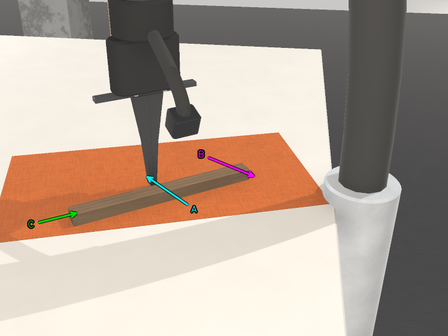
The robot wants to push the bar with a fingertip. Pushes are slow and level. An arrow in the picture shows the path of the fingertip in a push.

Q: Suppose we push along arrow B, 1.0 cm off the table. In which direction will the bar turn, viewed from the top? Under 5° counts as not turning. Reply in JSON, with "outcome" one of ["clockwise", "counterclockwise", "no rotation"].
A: {"outcome": "clockwise"}
